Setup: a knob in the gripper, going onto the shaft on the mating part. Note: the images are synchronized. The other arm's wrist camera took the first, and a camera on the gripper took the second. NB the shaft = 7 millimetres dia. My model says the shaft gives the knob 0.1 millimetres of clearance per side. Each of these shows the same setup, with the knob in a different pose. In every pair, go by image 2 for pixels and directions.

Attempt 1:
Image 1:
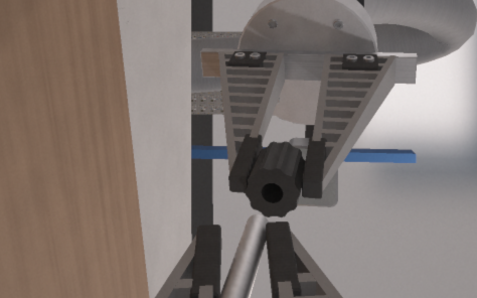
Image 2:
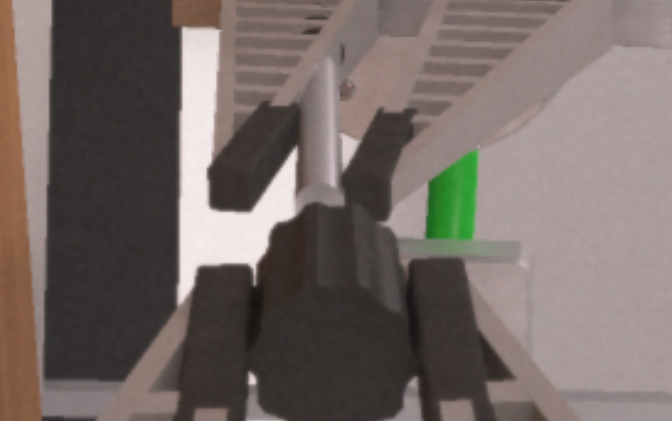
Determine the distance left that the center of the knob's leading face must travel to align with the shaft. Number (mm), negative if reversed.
1.4
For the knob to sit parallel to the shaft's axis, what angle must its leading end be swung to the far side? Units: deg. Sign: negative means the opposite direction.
-1
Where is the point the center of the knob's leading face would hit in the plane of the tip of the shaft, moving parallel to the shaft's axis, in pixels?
(329, 210)
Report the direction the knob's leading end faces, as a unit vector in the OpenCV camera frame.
[-0.03, -0.15, 0.99]

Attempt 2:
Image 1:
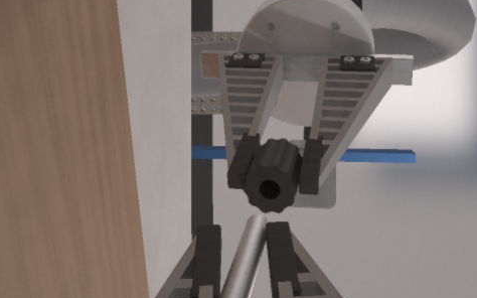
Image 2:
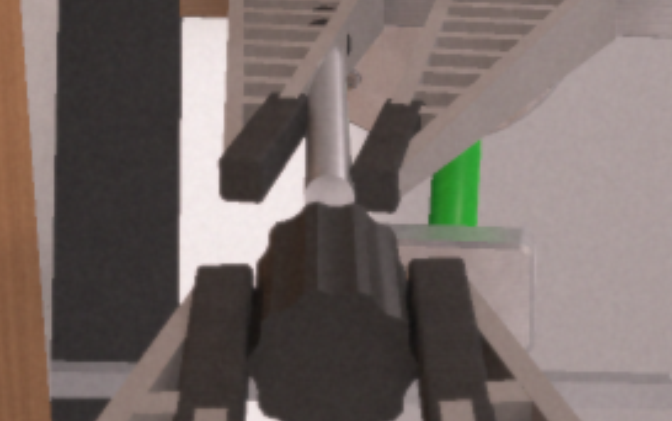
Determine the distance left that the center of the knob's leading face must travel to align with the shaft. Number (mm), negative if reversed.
0.0
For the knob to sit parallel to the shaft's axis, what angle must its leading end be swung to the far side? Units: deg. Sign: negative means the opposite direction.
0
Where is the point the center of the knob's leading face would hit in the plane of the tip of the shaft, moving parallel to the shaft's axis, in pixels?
(329, 198)
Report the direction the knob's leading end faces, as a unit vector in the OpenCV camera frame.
[-0.03, -0.18, 0.98]

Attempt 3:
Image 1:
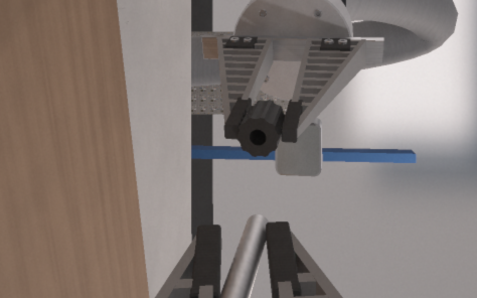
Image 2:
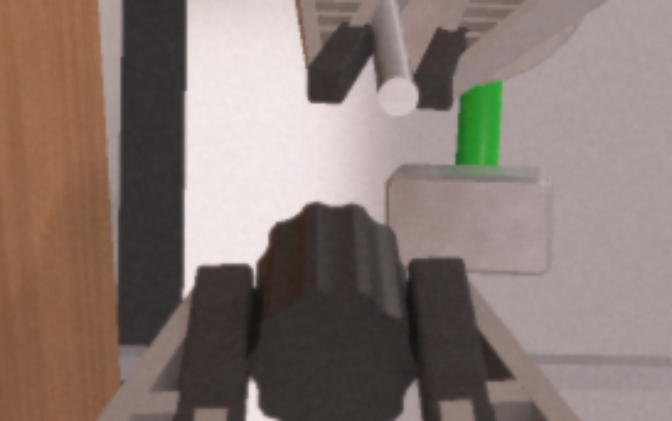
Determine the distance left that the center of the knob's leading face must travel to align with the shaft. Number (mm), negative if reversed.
-12.3
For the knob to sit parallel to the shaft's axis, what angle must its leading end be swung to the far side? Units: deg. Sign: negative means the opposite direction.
0
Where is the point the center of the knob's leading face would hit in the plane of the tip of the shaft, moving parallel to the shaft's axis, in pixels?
(326, 91)
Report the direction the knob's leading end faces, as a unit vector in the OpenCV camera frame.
[-0.03, -0.18, 0.98]
